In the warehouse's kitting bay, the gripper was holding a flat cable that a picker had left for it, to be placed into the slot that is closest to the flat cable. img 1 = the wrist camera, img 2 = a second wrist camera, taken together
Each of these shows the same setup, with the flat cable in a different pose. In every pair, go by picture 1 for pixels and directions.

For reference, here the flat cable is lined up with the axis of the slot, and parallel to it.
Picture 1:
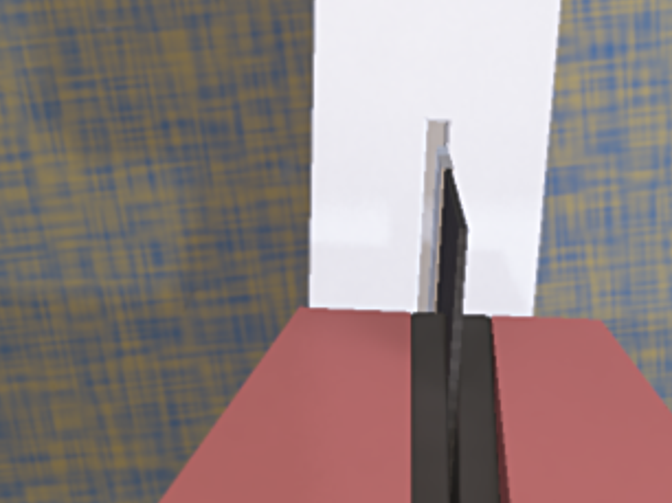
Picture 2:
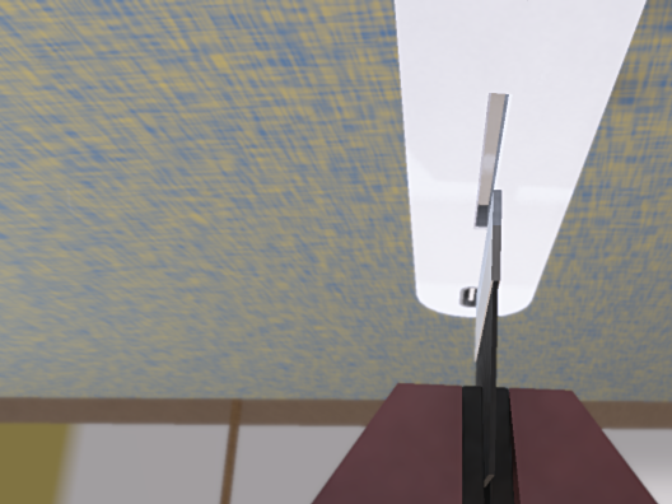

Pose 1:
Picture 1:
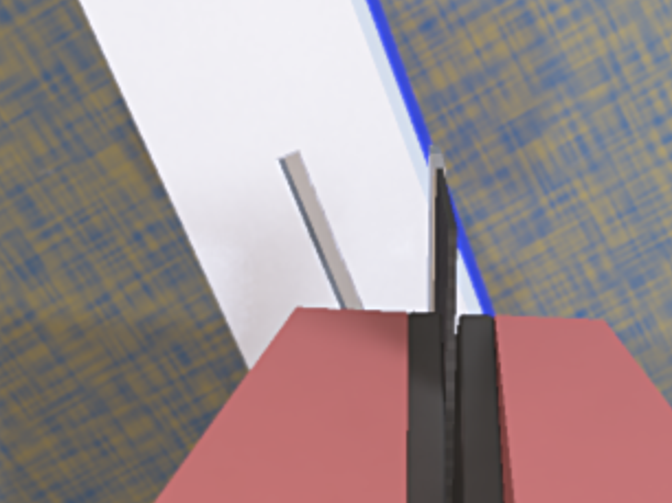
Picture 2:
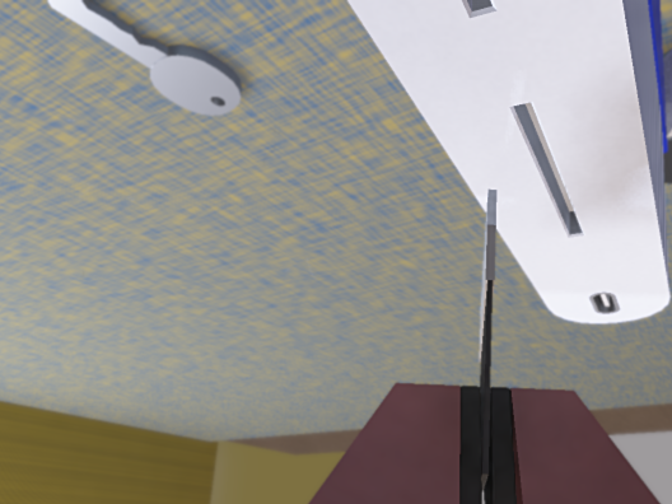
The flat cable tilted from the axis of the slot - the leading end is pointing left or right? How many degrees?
0.0°
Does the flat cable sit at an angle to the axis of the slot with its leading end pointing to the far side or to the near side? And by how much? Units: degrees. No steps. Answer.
0.0°
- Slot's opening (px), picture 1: (346,297)
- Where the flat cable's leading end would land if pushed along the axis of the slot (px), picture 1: (429,276)
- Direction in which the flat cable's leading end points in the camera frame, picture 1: [-0.04, -0.33, 0.94]

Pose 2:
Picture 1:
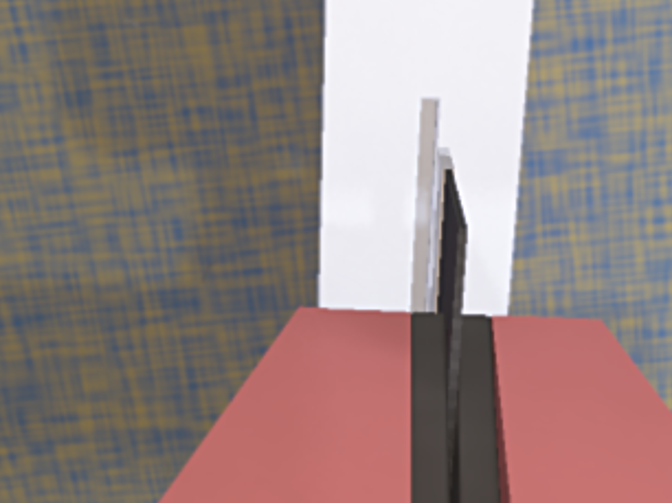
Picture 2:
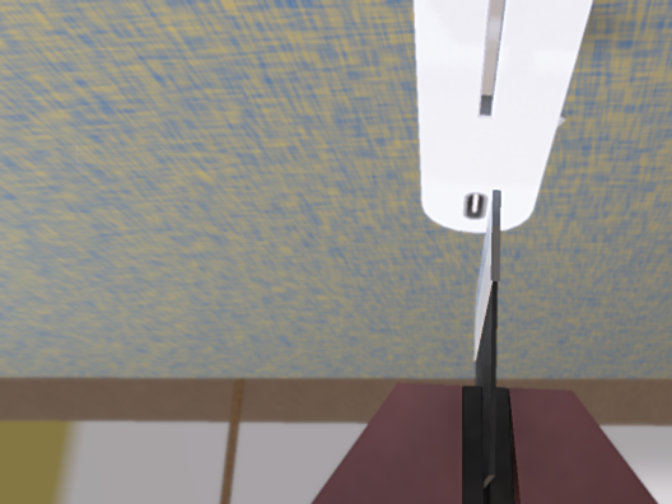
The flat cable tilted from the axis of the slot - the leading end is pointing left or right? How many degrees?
0.2° right
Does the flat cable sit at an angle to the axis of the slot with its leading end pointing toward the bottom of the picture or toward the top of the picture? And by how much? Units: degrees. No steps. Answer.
0.2° down
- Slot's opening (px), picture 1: (422,227)
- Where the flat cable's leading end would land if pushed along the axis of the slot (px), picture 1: (424,226)
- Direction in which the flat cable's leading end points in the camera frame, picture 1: [-0.04, -0.32, 0.95]

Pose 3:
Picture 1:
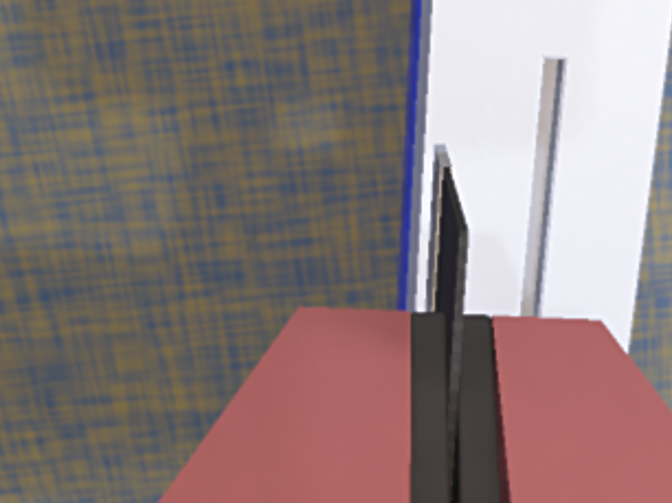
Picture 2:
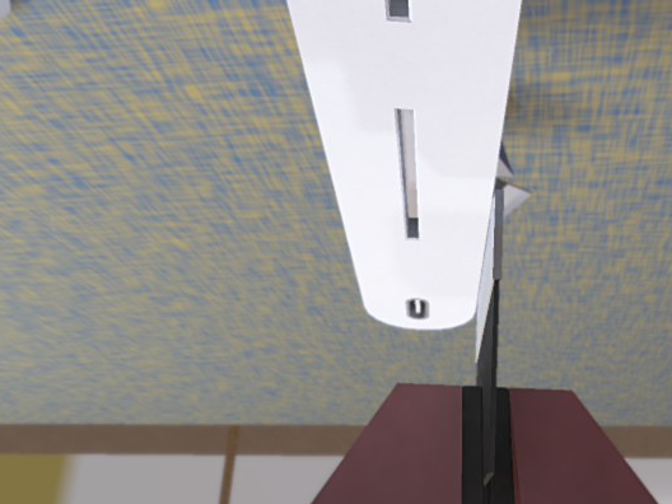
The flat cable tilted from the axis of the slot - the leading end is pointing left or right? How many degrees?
1.2° left
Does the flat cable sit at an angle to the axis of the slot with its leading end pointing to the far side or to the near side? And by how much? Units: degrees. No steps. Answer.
1.8° to the far side
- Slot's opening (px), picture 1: (539,210)
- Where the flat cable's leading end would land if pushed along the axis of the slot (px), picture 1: (426,258)
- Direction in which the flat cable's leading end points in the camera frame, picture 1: [-0.05, -0.34, 0.94]

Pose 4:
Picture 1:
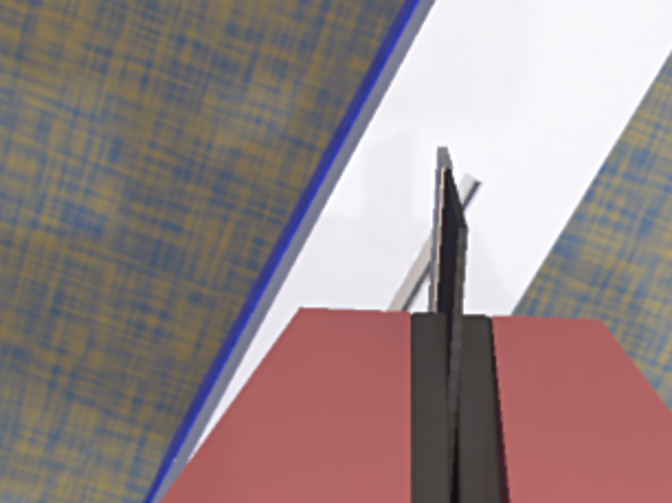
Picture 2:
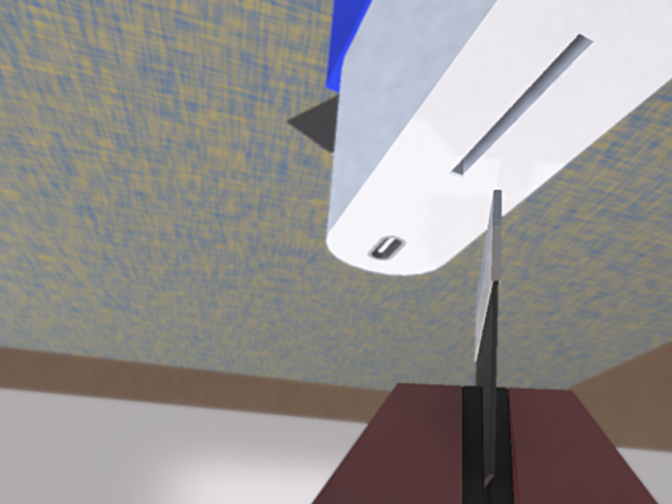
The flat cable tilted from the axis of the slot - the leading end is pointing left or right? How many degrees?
0.0°
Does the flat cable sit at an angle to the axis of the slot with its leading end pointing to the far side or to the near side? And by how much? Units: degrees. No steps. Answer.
0.0°
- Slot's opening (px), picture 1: (402,300)
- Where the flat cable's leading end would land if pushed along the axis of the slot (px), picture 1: (427,258)
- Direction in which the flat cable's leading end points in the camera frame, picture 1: [-0.04, -0.32, 0.94]

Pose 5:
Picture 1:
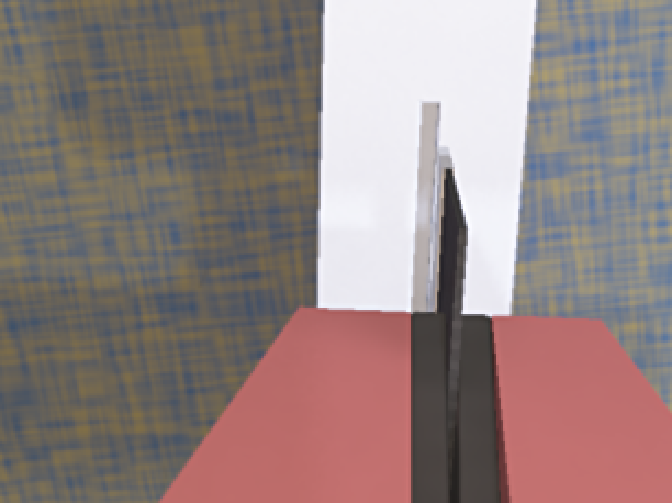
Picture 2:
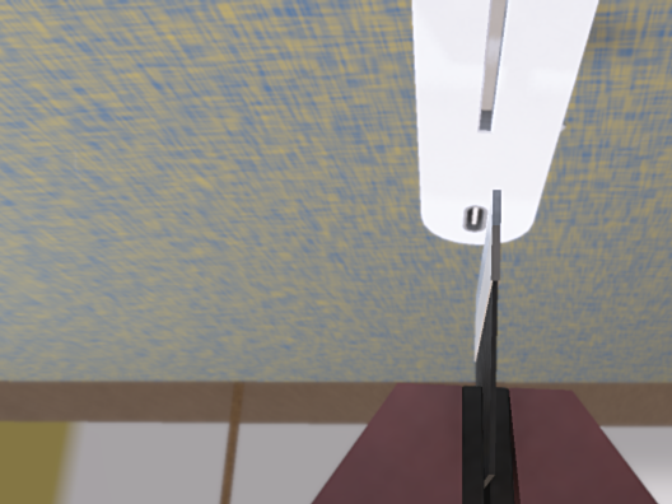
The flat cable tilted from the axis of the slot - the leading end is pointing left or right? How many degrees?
0.1° right
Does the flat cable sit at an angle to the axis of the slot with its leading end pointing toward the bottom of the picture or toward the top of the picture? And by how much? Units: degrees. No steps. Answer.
0.0°
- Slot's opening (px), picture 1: (423,234)
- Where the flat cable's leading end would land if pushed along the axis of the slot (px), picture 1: (425,231)
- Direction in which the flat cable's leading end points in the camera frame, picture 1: [-0.04, -0.32, 0.95]
